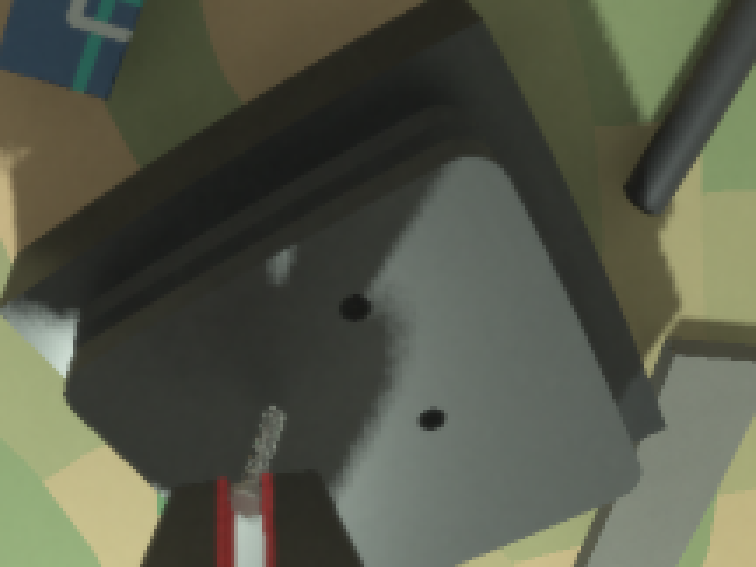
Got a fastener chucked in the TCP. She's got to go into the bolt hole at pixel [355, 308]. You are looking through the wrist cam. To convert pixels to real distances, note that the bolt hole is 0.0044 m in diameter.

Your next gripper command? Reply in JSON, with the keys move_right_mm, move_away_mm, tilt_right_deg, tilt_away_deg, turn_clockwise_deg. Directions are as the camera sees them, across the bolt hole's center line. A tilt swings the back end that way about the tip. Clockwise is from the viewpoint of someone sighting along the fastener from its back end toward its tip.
{"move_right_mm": 12.7, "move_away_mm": -15.6, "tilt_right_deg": 14, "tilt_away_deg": 1, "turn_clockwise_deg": 0}
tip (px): [275, 414]
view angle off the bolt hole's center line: 35.5 deg
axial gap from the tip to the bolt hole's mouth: 1.9 mm
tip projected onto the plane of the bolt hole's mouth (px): [274, 406]
